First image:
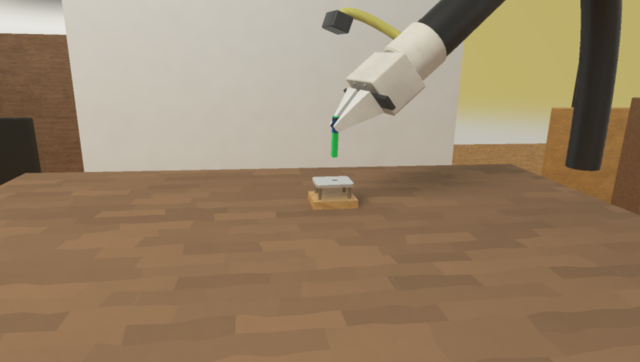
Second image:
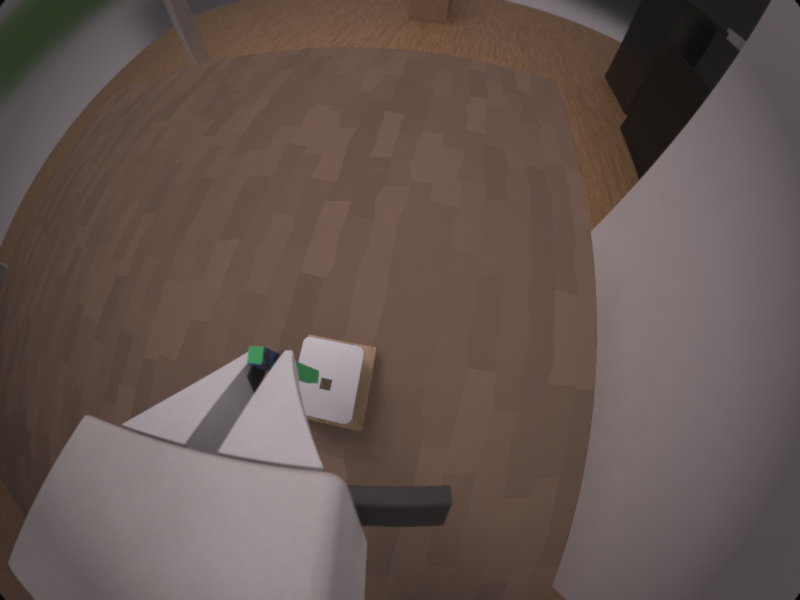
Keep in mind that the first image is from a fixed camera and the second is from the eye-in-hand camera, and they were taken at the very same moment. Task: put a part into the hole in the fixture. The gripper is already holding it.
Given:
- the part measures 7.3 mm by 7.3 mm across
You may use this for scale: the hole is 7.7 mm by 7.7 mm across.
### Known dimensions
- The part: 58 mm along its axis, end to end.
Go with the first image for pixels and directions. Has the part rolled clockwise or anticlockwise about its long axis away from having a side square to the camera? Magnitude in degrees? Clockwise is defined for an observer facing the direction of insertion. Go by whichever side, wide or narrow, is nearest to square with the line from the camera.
Unclear from this view: somewhere between 7.0 deg anticlockwise and 96.0 deg anticlockwise. I'd look again from closer, or from another side.
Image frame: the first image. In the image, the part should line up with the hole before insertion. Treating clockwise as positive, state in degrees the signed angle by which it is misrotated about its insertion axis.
-9.8°
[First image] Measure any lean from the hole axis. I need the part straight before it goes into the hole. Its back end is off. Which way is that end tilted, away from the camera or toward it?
Toward the camera.
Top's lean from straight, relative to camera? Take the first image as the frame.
8.7° toward the camera.
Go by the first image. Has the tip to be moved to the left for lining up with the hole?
no
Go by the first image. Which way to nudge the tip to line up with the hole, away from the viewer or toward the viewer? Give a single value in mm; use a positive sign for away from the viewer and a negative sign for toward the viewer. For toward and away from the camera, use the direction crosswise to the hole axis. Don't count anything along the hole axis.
0
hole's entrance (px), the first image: (334, 180)
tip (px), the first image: (334, 156)
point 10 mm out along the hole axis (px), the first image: (335, 173)
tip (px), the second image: (312, 377)
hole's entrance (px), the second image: (325, 384)
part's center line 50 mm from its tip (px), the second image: (265, 359)
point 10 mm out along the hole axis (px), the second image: (322, 383)
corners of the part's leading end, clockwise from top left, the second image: (307, 370), (319, 370), (318, 383), (306, 383)
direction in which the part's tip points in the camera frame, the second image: [0.13, 0.37, 0.92]
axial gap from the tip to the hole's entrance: 35 mm
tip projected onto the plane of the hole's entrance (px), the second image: (326, 381)
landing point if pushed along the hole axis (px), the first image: (333, 180)
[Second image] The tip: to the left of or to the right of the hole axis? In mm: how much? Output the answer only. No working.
0 mm
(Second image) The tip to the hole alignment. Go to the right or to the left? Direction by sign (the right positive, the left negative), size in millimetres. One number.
0
